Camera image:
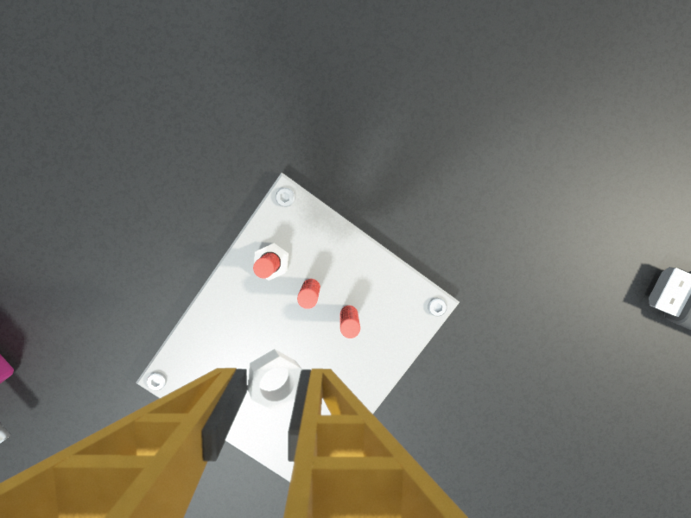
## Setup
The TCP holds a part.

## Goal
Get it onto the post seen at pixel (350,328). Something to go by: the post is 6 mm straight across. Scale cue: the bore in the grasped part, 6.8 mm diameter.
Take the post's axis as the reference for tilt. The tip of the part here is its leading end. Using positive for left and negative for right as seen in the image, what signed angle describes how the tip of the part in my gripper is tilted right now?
21.0°

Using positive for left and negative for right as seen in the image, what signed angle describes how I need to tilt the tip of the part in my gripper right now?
-21.0°

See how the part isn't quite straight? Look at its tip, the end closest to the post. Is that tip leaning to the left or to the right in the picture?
Left

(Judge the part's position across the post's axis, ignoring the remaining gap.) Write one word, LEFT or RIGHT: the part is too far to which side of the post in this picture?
LEFT
